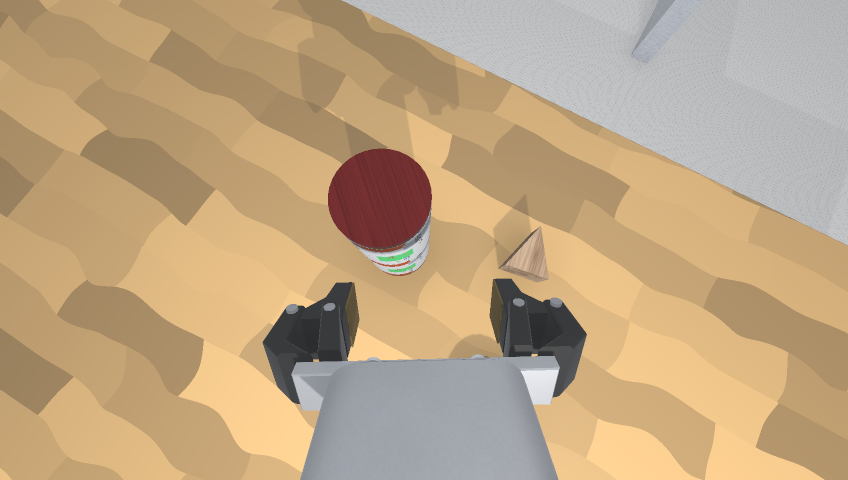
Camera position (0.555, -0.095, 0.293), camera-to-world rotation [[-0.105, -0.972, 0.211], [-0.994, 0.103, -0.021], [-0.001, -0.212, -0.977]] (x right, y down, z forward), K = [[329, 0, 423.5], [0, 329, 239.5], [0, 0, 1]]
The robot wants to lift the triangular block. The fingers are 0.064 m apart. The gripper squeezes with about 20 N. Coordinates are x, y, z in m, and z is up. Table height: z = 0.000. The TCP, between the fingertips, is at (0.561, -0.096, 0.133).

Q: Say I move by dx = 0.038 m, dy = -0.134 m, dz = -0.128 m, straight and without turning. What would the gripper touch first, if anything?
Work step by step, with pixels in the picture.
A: Path of the gripper's tip: (424, 299) to (569, 245)
Height above the table: 0.133 m to 0.005 m
After 0.146 m, a finger hits the triangular block at (507, 264).
Answer: The triangular block

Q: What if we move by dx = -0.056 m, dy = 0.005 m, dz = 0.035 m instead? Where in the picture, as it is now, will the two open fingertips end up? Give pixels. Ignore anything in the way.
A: (332, 467) and (522, 462)

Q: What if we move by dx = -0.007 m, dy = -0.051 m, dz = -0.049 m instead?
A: (455, 305) and (558, 303)

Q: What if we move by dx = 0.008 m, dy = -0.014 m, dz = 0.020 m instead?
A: (378, 278) and (530, 274)

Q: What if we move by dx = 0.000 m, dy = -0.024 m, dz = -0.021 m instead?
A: (408, 297) and (526, 295)

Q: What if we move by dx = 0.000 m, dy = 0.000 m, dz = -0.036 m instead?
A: (369, 303) and (478, 300)

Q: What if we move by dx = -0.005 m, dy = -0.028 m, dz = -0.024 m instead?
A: (417, 307) and (534, 304)

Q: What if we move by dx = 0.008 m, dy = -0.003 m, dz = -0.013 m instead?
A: (366, 285) and (489, 282)

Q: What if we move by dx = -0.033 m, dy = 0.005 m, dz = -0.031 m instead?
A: (362, 364) and (479, 361)
